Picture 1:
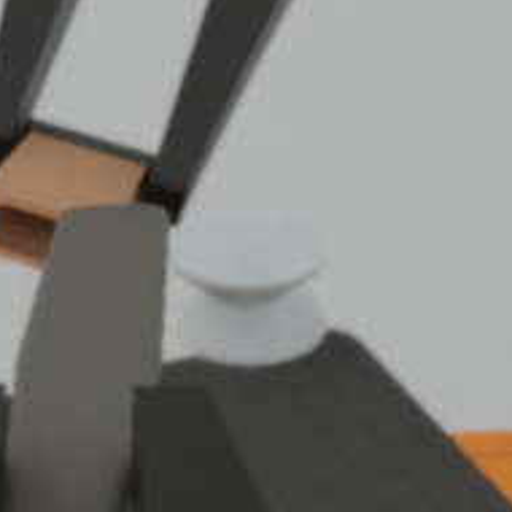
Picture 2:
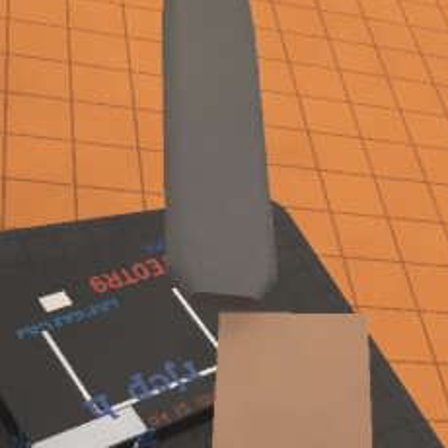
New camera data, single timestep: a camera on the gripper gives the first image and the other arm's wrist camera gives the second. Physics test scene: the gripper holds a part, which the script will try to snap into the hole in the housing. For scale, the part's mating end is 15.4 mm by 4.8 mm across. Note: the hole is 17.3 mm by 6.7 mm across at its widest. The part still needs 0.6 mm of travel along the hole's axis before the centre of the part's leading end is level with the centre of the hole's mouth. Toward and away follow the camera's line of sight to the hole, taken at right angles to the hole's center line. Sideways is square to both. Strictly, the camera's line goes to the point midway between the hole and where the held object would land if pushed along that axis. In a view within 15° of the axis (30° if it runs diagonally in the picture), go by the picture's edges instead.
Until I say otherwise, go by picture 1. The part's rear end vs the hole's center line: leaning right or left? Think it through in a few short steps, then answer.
Leading end at (114, 214)
50 mm back along its center line: (89, 358)
If it were straight, that would be at (49, 342)
The difference has a component of 42.6 px right
At about 9.48 px/mm, that's 42.6 / 9.48 = 4.5 mm
Its rear end leans asin(4.5 / 50) = 5° that way, so its leading end points left
Final answer: right

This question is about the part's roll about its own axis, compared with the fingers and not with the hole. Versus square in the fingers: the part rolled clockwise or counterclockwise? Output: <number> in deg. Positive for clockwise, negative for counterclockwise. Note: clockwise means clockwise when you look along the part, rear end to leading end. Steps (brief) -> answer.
Across its leading end, its midline runs from (81, 215) to (148, 213)
Square in the fingers, that would run from (81, 212) to (148, 215)
So it's rolled about 4° counterclockwise
Final answer: -4

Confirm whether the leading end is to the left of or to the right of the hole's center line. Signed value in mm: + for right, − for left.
7.3

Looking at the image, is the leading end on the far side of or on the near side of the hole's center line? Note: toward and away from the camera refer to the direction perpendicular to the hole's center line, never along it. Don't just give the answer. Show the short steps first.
Picture 1: leading end at (114, 214), hole at (40, 238)
Picture 2: leading end at (223, 300), hole at (293, 330)
Let g be the gap along the axis, d the offset away from picture 1's camera, and s the offset to the right in picture 1
s ≈ 7.3 mm
In picture 1 it looks -8.5 mm out along the axis: 0.34 g + 0.94 d - 0.05 s = -8.5
In picture 2 it looks 3.9 mm out along the axis: 0.86 g - 0.49 d - 0.12 s = 3.9
Solving: g = 0.5 mm, d = -8.8 mm
Final answer: near side

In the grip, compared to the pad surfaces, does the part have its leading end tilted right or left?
right

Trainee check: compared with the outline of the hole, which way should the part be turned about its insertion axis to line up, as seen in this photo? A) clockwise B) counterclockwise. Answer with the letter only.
A

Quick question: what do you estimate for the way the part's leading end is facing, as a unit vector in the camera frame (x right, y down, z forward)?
[0.09, -0.25, 0.96]

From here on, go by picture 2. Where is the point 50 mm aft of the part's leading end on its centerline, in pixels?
(209, 35)

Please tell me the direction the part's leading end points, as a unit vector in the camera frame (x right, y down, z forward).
[0.09, 0.82, -0.57]

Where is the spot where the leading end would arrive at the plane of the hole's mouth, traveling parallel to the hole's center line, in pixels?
(223, 303)

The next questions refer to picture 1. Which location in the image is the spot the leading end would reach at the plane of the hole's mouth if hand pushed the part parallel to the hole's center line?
(115, 213)
